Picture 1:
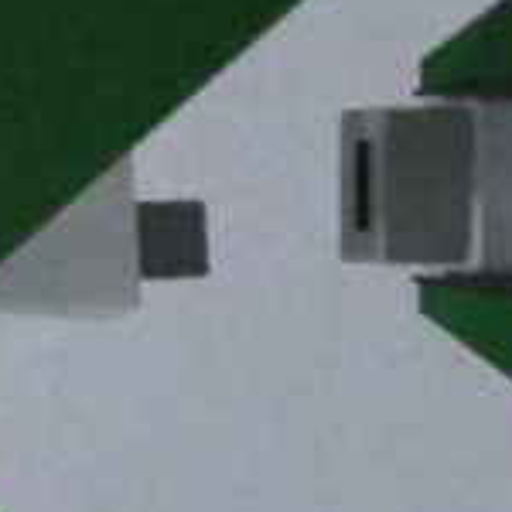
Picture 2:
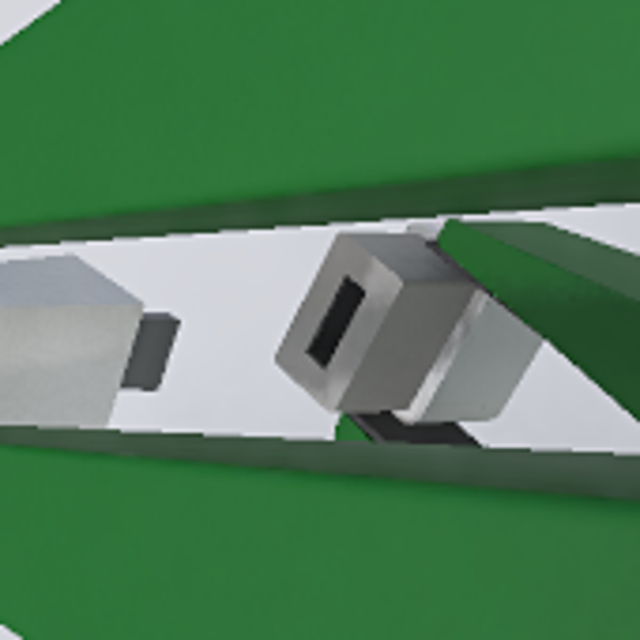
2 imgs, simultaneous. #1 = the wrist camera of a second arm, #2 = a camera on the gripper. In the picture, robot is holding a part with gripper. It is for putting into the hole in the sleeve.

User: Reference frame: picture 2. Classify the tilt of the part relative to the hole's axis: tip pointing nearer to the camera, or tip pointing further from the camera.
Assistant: Nearer
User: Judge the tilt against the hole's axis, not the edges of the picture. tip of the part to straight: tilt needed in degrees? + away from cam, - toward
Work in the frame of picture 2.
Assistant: +4°
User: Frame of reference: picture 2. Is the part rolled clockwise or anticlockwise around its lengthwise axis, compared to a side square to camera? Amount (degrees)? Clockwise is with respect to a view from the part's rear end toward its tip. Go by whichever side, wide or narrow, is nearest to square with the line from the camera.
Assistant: 23 deg clockwise
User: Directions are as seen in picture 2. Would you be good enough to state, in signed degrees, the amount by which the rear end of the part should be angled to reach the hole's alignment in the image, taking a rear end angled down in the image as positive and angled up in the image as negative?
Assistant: +3°
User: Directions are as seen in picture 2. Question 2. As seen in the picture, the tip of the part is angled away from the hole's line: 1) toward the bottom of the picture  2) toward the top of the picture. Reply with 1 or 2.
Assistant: 1
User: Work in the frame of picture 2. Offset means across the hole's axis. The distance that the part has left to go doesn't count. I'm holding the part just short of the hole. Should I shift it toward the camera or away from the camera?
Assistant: I should shift it toward the camera.
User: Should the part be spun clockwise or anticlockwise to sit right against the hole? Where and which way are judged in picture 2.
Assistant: clockwise
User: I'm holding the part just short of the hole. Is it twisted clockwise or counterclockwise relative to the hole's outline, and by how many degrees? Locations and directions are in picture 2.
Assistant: Counterclockwise, 10 degrees.
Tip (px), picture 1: (205, 239)
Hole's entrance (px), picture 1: (362, 185)
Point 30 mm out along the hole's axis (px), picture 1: (116, 185)
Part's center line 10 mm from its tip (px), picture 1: (119, 240)
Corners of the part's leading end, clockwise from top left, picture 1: (200, 204), (205, 202), (209, 274), (205, 276)
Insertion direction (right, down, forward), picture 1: [0.92, -0.01, 0.39]
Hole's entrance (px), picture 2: (335, 322)
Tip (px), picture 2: (165, 352)
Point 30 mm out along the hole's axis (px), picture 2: (115, 324)
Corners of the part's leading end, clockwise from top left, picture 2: (172, 315), (180, 321), (159, 389), (150, 382)
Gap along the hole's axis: 18.1 mm
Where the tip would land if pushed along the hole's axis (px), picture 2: (293, 350)
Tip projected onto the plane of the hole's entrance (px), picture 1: (347, 237)
